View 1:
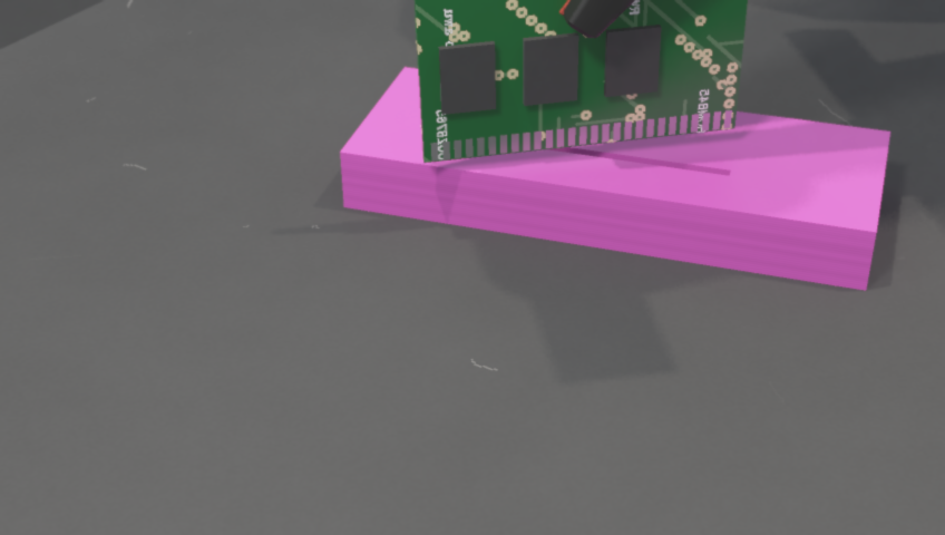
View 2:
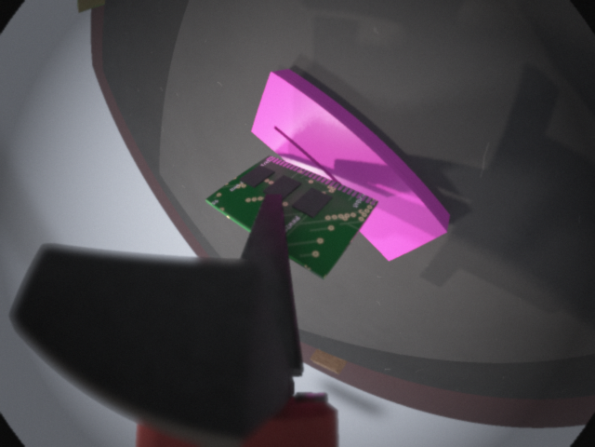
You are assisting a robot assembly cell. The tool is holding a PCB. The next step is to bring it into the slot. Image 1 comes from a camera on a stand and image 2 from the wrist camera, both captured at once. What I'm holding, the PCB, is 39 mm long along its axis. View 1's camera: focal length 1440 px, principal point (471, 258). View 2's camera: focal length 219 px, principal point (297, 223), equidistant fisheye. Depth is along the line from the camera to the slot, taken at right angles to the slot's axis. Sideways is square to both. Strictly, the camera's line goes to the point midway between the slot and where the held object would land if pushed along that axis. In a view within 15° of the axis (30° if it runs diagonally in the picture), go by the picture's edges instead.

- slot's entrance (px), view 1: (572, 150)
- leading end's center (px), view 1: (580, 144)
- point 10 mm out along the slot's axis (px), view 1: (574, 100)
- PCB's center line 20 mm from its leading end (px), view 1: (582, 42)
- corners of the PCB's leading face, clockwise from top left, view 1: (426, 158), (727, 125), (730, 129), (428, 163)
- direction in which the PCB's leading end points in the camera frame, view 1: [0.02, 0.80, 0.60]
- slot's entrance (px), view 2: (320, 166)
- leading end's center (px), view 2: (317, 175)
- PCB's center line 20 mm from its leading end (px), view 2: (287, 201)
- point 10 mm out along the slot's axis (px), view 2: (307, 177)
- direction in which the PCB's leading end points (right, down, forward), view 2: [0.61, -0.61, 0.51]
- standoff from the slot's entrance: 2.8 mm
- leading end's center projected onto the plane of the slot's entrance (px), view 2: (321, 172)
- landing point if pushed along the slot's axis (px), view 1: (579, 157)
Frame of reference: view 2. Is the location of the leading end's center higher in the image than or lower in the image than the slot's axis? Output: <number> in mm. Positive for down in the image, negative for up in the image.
+2.2
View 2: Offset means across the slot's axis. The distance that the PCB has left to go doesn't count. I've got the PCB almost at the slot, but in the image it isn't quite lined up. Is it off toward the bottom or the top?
bottom
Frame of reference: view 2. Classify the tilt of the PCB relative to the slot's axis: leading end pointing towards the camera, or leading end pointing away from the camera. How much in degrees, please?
towards, 3°
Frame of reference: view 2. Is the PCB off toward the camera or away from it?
away
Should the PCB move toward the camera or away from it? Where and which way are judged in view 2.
toward
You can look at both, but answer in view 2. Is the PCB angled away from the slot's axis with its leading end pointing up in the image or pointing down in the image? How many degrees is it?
up, 1°
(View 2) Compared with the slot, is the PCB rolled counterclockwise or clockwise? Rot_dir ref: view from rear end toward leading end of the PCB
counterclockwise
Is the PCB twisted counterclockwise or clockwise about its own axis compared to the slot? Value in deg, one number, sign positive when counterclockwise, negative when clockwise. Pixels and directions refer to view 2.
+27
